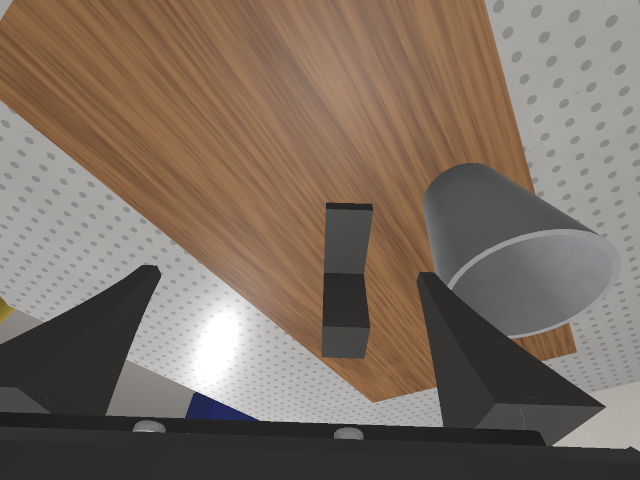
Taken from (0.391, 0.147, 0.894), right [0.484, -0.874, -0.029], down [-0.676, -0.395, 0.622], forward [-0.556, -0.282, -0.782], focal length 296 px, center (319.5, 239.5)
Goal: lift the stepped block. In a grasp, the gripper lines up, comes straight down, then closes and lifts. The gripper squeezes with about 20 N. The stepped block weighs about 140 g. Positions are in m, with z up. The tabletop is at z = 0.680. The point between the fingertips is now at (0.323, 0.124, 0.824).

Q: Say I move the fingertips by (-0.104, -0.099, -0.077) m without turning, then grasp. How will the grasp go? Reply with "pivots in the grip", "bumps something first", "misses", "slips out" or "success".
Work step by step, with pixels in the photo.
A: Open fingertips: (301, 326) and (405, 329)
Their height above the table: 0.068 m
Way in: clear.
The fingers overlap it by 0.003 m from their tips.
Width at the pads: 0.038 m
Once gripped, the pads press on it head-on.
Weight: about 140 g
Center of mass: (343, 297), 0.006 m horizontally from the middle of where it's gripped
The pads can hold that.
Answer: success
